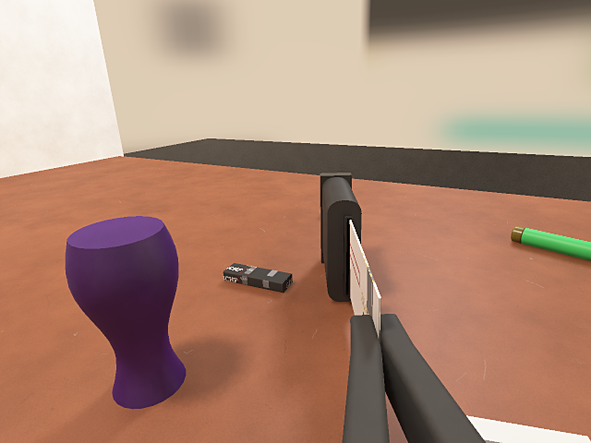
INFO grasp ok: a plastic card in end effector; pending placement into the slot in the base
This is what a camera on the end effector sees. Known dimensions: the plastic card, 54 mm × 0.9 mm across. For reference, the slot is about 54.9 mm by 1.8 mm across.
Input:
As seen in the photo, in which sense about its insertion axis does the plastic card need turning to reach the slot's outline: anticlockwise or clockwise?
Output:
clockwise

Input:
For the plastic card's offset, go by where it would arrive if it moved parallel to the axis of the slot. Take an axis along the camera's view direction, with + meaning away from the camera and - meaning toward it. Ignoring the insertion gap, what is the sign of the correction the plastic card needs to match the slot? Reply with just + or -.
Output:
+

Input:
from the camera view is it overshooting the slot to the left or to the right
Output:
to the right

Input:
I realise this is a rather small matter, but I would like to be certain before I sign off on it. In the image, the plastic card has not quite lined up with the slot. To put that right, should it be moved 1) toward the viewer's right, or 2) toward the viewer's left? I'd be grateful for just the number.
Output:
2
